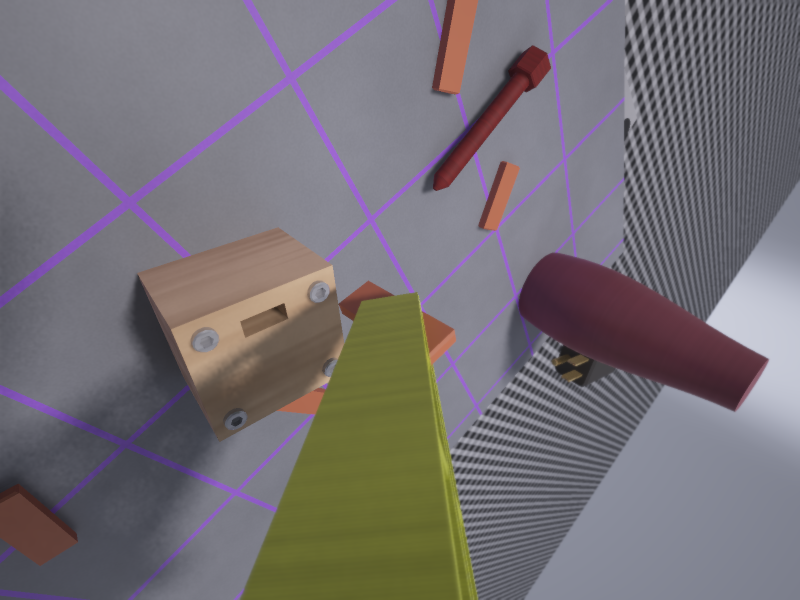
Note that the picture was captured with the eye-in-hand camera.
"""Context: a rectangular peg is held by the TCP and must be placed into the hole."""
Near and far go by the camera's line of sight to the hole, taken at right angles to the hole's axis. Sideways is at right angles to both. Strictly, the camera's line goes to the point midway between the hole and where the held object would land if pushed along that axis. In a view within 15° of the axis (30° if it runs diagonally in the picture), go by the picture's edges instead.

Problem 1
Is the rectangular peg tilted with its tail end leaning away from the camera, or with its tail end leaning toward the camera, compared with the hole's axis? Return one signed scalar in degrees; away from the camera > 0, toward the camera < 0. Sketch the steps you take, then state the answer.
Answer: Leading end at (353, 296)
20 mm back along its center line: (409, 330)
If it were straight, that would be at (403, 332)
The difference has a component of 3.6 px away from the camera
At about 2.79 px/mm, that's 3.6 / 2.79 = 1.3 mm
Its tail end leans asin(1.3 / 20) = 4° that way, so its leading end points toward the camera
So: 4

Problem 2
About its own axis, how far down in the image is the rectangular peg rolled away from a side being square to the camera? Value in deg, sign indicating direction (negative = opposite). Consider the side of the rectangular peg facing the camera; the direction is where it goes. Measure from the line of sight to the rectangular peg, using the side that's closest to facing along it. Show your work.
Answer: Across its leading end, its midline runs from (340, 306) to (366, 286)
Square to the camera, that would run from (344, 310) to (363, 281)
So it's rolled about 28° up in the image
So: -28

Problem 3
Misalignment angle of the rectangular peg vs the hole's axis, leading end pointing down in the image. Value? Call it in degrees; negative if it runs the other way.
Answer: 4

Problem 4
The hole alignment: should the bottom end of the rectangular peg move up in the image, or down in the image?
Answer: Down

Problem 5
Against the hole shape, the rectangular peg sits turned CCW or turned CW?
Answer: CCW

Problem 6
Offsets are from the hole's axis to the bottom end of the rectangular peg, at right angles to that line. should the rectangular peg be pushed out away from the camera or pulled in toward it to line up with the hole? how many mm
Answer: pulled in toward the camera, 8.4 mm

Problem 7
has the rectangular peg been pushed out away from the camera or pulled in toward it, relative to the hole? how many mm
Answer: pushed out away from the camera, 8.4 mm
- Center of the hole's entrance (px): (265, 320)
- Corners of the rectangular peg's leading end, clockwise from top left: (339, 303), (365, 282), (367, 289), (341, 309)
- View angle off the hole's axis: 37 deg
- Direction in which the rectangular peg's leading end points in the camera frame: [-0.70, -0.40, 0.60]
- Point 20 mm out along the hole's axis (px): (303, 361)
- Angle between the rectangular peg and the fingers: 44 deg
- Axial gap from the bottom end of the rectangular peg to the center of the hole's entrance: 9.0 mm
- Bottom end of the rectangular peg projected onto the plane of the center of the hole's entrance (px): (335, 282)
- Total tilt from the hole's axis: 6 deg
